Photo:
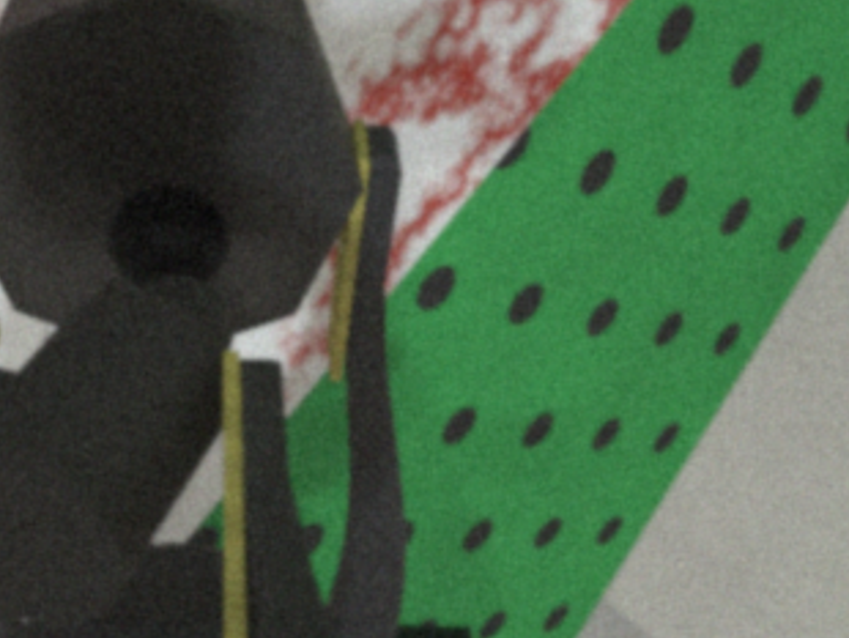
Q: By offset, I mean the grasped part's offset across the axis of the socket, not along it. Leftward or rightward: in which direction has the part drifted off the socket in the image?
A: Rightward
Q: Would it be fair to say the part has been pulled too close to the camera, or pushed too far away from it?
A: pushed
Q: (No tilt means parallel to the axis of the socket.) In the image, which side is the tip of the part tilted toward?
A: Right
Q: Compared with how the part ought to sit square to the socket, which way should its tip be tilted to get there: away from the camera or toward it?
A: Away from the camera
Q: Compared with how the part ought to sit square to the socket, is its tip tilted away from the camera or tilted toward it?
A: Toward it
